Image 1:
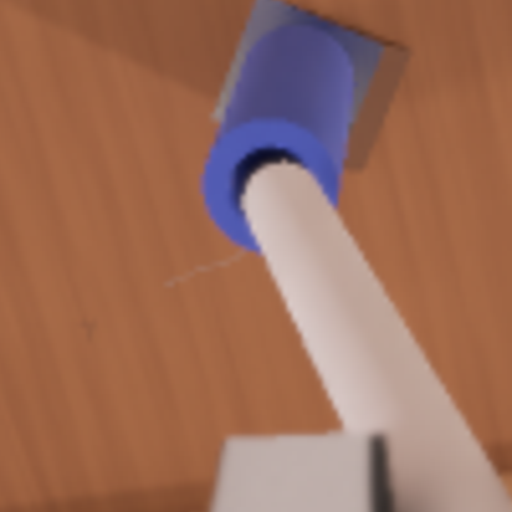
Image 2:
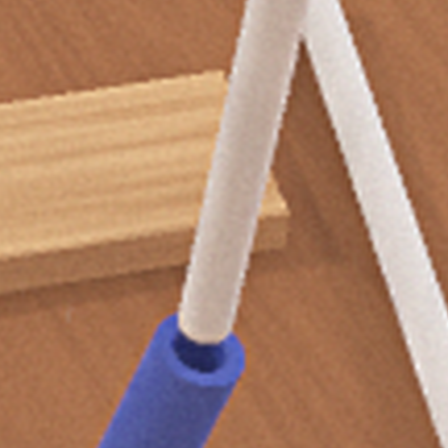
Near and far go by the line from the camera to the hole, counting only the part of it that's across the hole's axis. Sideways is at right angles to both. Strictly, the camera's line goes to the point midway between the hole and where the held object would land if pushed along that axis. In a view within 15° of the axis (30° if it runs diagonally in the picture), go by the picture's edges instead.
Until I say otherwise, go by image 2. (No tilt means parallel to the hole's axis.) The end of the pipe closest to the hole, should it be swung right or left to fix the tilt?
It should be swung left.
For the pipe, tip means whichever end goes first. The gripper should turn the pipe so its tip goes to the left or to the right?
So the tip goes to the left.
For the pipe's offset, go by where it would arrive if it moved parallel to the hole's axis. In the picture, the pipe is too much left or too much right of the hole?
Too much left
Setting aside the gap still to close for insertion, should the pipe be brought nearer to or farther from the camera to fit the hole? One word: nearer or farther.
farther
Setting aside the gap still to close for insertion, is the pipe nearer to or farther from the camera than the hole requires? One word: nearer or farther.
nearer
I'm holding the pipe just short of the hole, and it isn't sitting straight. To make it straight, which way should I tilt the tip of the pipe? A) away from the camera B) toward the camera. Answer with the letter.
B
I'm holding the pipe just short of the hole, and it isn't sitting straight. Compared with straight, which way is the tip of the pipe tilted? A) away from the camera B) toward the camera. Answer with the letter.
A
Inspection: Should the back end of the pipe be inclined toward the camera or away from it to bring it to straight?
The back end should be inclined 7° away from the camera.
